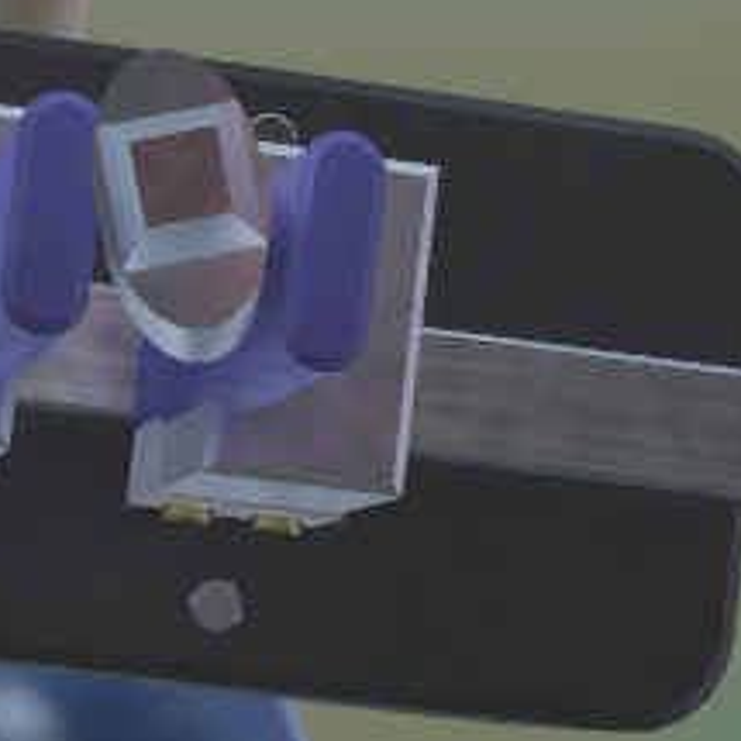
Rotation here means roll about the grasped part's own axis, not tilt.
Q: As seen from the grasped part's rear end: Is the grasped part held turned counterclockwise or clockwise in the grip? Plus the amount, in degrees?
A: 18° clockwise
